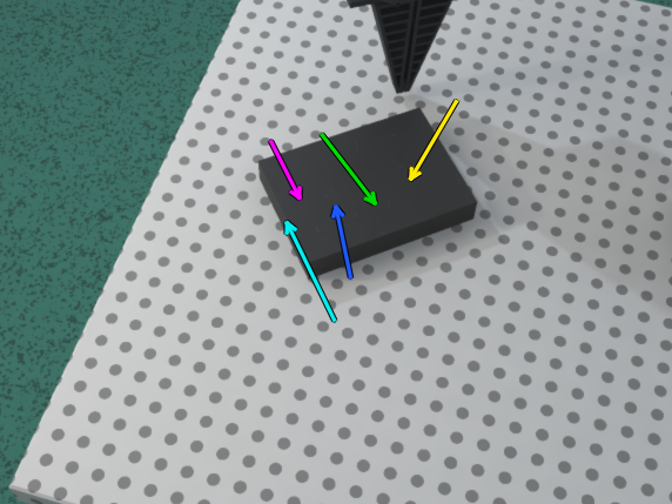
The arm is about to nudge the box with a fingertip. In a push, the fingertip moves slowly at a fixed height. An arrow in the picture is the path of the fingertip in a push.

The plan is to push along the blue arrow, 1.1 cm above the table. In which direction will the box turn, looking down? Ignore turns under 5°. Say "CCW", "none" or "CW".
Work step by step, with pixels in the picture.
The push goes from (350, 277) to (335, 206).
In the picture, it goes mostly up.
The center of mass is at (366, 190).
The push's line passes left of the center of mass.
Pushing up, left of the center of mass, turns it clockwise.
Answer: CW
